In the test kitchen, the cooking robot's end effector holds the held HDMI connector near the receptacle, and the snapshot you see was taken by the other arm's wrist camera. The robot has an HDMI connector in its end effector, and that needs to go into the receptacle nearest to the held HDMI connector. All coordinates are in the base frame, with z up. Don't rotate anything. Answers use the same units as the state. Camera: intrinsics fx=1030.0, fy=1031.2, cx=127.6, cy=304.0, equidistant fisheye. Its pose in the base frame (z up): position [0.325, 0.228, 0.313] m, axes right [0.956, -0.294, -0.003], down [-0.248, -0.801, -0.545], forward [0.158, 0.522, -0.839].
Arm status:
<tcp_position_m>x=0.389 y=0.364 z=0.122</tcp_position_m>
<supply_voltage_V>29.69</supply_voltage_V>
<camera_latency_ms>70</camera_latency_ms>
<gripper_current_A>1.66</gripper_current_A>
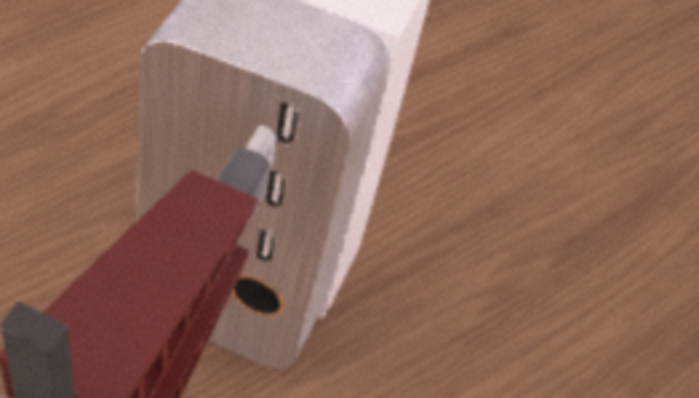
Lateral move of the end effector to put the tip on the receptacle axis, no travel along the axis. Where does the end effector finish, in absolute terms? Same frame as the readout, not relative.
x=0.390 y=0.363 z=0.122

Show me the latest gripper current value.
1.66 A
